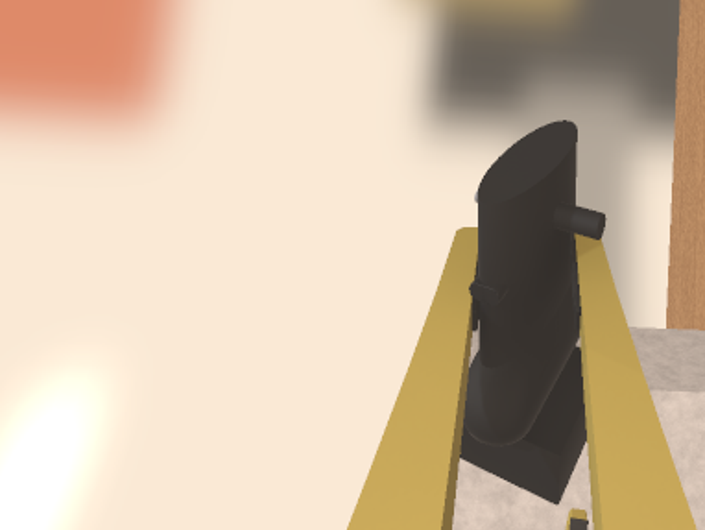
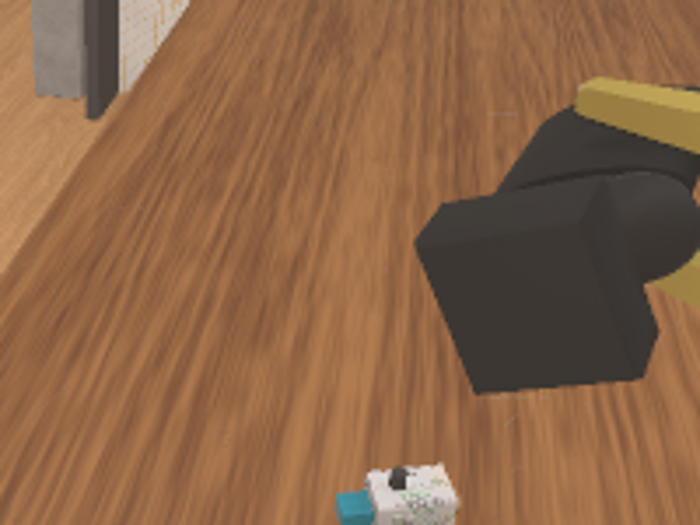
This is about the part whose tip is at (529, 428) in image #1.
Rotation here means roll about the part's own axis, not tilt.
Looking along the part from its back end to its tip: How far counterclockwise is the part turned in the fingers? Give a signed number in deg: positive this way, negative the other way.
-27
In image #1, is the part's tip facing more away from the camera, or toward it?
away
